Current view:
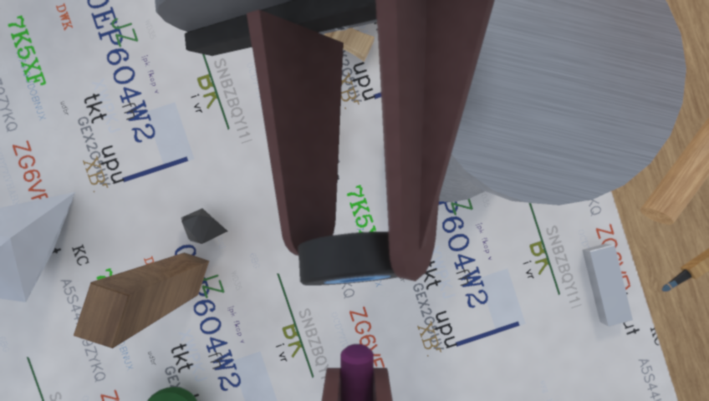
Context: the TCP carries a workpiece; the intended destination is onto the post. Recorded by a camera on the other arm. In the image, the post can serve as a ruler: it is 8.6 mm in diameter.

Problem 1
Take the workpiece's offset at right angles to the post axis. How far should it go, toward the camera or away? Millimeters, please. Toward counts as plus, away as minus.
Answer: +10.2 mm

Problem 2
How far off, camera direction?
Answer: 10.2 mm too far from the camera.

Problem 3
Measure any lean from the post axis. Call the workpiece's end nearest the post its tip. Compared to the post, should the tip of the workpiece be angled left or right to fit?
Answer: Left.

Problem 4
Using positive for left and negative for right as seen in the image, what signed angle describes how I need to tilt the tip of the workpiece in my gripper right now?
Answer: 5°

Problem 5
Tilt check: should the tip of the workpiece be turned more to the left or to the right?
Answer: left

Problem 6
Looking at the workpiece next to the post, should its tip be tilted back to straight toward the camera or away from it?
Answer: Its tip should be tilted back away from the camera.

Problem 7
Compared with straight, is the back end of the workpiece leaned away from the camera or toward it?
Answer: Away from the camera

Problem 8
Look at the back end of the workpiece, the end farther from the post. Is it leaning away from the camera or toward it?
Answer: Away
